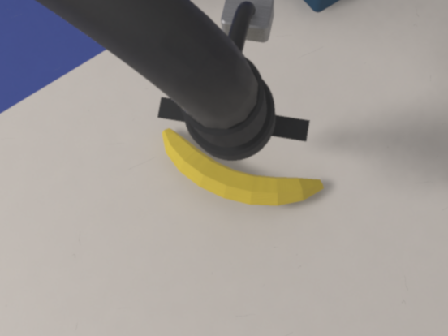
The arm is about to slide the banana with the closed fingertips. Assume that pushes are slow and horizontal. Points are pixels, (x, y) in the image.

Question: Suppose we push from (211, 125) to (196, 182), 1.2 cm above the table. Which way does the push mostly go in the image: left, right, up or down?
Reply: down

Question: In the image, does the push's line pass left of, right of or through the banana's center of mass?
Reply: Left of it

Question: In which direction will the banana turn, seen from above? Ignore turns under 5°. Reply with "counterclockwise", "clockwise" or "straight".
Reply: counterclockwise
